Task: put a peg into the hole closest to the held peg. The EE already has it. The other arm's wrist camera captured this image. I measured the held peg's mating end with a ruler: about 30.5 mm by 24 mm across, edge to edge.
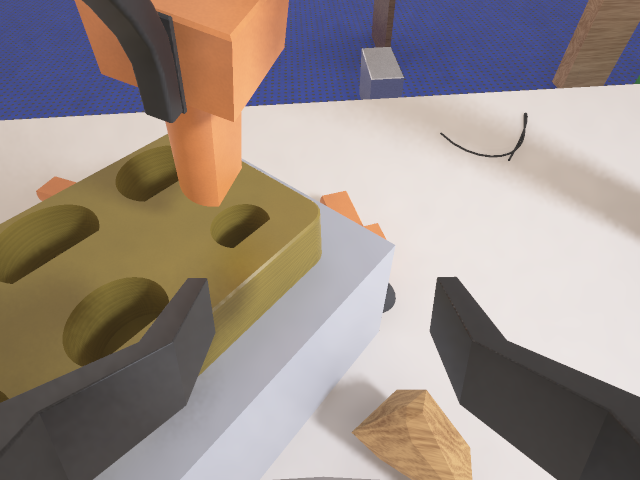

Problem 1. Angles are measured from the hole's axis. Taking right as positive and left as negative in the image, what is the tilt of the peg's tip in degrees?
-7°
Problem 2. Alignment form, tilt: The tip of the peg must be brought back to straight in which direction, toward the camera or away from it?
The tip must be brought back 13° toward the camera.
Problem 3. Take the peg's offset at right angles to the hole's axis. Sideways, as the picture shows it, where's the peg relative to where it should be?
Too far left
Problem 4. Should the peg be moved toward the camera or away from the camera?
toward the camera
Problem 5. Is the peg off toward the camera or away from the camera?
away from the camera
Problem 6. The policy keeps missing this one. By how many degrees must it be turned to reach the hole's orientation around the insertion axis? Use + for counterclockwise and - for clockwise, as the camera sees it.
-23°
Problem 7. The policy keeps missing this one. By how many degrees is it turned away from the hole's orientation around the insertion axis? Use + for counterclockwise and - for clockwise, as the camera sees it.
23°
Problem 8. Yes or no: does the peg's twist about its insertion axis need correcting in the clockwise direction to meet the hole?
Yes
